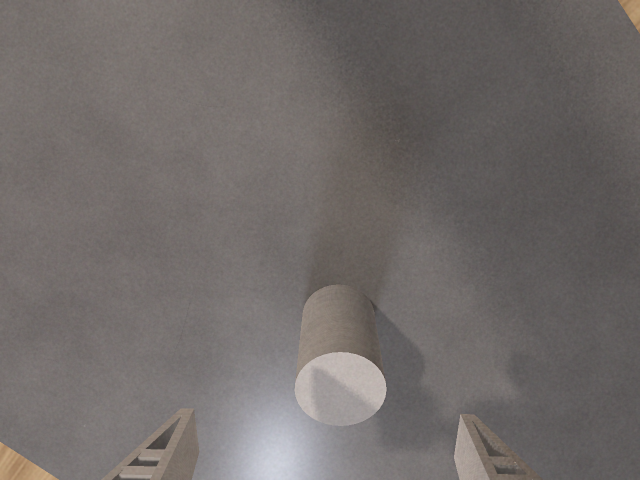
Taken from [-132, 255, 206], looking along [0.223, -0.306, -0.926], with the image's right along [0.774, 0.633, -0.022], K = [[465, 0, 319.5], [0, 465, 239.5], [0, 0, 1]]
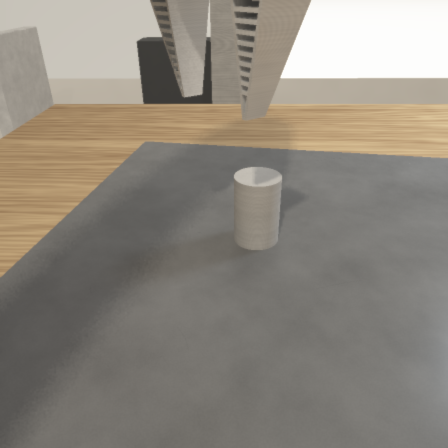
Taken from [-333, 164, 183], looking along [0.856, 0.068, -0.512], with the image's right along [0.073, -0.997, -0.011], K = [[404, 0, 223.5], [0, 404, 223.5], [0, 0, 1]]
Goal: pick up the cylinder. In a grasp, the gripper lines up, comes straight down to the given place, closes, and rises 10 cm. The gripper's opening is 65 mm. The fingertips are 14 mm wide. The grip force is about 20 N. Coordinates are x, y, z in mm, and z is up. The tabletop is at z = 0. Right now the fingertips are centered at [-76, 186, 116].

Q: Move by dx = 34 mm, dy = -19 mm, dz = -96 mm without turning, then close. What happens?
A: It's held firmly, and lifts cleanly.

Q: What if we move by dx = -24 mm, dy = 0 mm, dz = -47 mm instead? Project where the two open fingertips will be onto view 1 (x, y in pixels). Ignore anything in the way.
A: [175, 288] and [371, 291]

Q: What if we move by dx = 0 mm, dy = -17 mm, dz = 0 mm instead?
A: [161, 468] and [410, 473]

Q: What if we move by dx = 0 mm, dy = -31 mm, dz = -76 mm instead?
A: [204, 337] and [358, 339]

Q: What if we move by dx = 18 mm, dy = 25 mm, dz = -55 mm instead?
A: [318, 296] and [504, 299]

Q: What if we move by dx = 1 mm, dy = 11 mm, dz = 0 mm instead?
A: [225, 404] and [493, 409]

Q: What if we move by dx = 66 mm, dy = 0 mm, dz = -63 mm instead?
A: [372, 394] and [532, 397]
